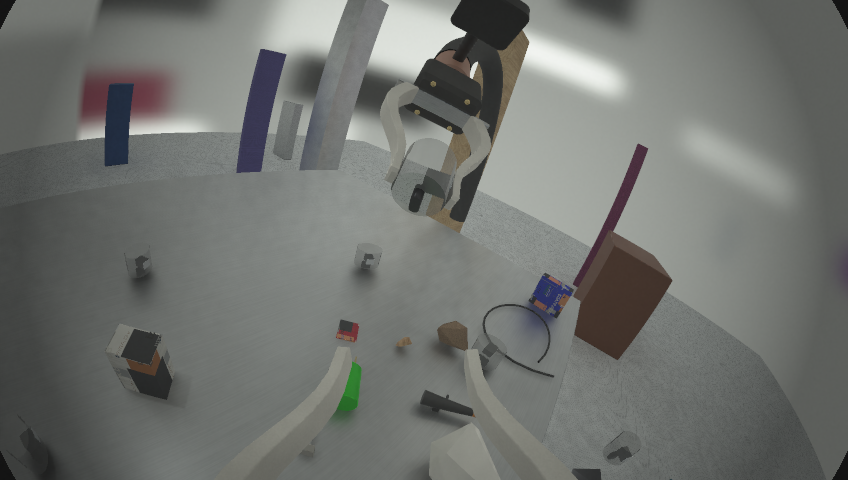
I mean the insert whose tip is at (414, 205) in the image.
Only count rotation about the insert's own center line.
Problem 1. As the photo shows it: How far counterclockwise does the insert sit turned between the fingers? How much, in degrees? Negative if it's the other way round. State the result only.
14
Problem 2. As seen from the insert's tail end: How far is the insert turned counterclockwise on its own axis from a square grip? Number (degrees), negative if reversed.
-14
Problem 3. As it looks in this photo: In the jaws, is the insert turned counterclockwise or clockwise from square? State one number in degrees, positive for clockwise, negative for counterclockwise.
-14
